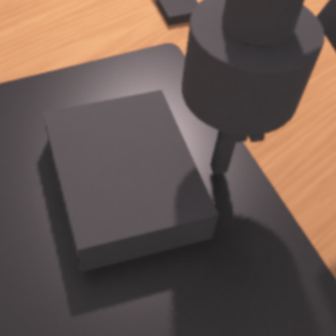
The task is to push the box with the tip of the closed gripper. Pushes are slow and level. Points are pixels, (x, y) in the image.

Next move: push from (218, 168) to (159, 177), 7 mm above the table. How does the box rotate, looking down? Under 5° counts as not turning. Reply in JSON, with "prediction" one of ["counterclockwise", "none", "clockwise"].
{"prediction": "none"}
